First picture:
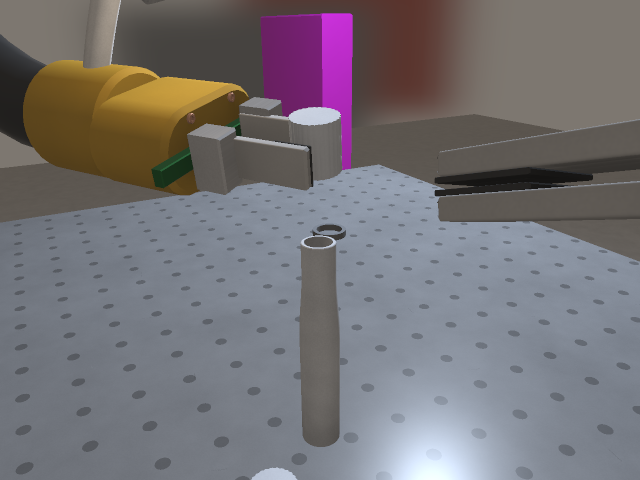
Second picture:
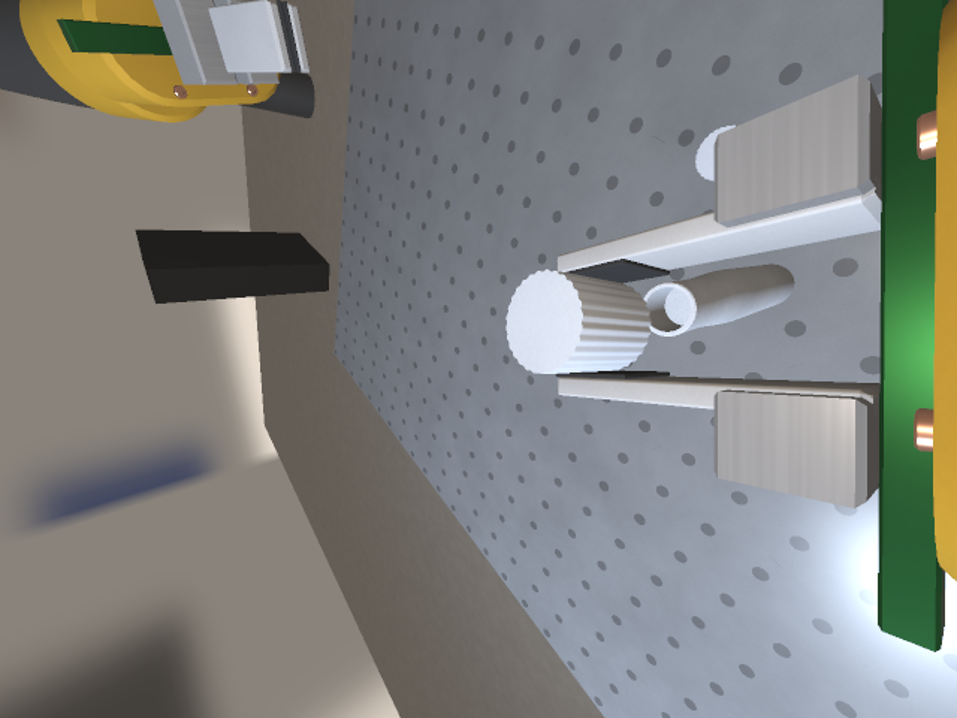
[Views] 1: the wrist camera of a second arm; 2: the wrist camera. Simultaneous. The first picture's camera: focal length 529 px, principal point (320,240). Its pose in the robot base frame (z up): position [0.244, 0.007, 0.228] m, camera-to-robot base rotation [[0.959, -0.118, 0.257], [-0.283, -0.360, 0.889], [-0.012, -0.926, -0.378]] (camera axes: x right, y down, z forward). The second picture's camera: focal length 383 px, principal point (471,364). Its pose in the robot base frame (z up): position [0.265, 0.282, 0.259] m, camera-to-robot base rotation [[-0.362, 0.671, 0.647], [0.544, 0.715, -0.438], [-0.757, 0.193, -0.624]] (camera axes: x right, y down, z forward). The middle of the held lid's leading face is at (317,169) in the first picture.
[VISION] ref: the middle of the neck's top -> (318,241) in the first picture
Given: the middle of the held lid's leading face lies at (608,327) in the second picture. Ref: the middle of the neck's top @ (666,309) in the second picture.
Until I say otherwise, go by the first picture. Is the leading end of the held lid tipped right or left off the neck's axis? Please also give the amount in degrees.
right, 2 degrees

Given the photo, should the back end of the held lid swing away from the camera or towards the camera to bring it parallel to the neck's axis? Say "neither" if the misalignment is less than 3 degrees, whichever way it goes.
away

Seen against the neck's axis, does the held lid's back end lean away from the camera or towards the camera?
towards

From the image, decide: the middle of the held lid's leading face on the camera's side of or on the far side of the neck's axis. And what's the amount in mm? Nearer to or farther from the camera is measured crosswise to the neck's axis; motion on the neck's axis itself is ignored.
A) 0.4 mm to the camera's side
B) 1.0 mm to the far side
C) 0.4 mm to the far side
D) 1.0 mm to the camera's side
B

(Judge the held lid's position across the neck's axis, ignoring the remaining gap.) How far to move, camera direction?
1.0 mm toward the camera.

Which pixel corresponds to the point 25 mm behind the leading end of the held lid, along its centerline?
(314,120)

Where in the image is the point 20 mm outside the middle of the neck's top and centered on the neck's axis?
(317,204)

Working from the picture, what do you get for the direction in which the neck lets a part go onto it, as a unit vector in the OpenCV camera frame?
[0.01, 0.93, 0.38]

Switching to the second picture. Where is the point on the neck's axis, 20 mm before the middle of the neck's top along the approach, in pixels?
(637,316)

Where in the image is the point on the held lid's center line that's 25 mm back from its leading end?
(546,322)

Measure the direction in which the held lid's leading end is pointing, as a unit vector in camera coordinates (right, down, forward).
[0.80, -0.02, 0.60]

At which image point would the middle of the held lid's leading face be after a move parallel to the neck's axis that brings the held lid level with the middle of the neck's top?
(668,312)

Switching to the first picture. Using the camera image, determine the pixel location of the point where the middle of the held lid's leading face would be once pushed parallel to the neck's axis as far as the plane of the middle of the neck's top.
(318,241)

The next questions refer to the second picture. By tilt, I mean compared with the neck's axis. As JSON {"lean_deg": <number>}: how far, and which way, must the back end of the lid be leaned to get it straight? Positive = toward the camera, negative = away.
{"lean_deg": 2}

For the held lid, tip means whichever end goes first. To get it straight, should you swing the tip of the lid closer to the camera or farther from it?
farther

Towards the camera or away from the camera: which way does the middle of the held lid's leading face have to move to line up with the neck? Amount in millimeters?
away, 0.3 mm

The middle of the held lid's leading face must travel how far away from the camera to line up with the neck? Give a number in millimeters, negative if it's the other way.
0.3
